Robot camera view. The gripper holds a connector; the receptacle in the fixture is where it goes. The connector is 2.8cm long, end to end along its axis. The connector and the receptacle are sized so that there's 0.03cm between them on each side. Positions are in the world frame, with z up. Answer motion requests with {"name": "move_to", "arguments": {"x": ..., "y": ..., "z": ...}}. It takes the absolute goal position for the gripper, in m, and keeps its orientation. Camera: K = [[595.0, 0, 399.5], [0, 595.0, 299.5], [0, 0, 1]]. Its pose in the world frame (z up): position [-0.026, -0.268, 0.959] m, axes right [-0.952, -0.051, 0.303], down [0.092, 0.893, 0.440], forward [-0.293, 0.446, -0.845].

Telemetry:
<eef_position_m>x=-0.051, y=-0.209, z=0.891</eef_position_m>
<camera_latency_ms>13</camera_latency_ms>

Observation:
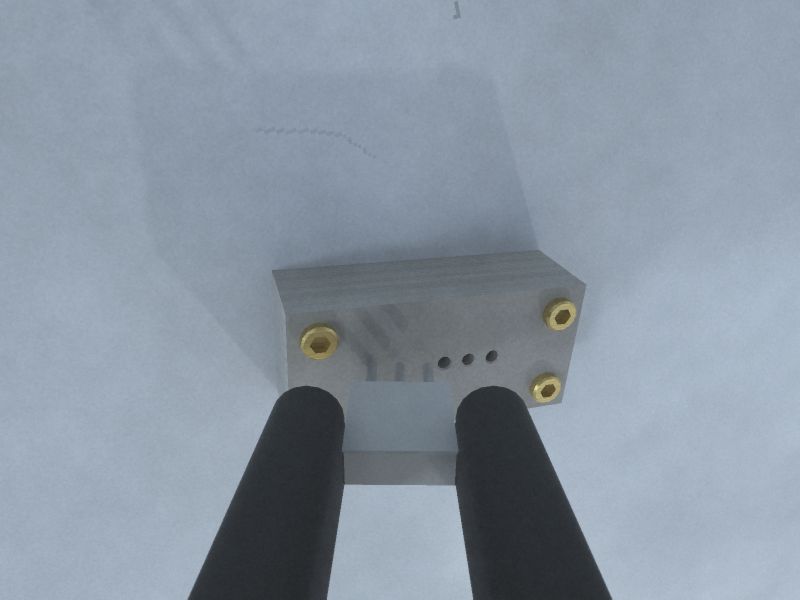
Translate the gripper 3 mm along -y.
{"name": "move_to", "arguments": {"x": -0.051, "y": -0.212, "z": 0.891}}

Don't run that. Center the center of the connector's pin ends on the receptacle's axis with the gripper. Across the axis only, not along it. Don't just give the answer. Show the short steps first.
Now at x=-0.051, y=-0.209, z=0.891
Move by x=-0.015, y=0.002, z=0.000
x: -0.051 - 0.015 = -0.066
y: -0.209 + 0.002 = -0.207
z: 0.891 + 0.000 = 0.891
=> {"name": "move_to", "arguments": {"x": -0.066, "y": -0.207, "z": 0.891}}

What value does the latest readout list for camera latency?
13 ms
